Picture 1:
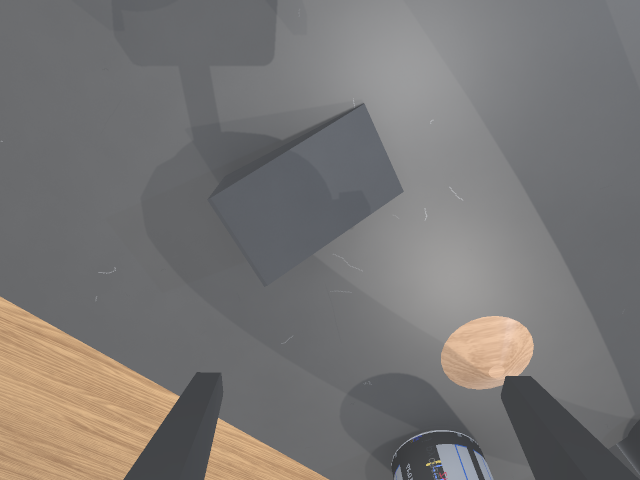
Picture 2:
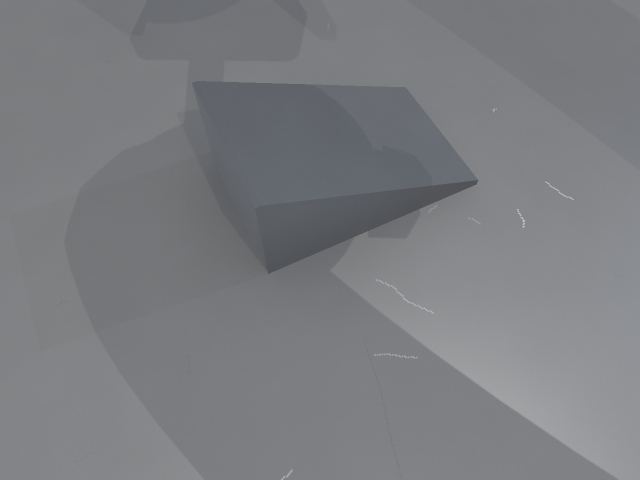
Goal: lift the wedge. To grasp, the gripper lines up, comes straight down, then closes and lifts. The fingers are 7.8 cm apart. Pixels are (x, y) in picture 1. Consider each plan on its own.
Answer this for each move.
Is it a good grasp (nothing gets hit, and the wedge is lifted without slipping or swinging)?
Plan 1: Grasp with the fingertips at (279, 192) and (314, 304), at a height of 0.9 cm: No.
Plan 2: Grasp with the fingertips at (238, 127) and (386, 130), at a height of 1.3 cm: No.
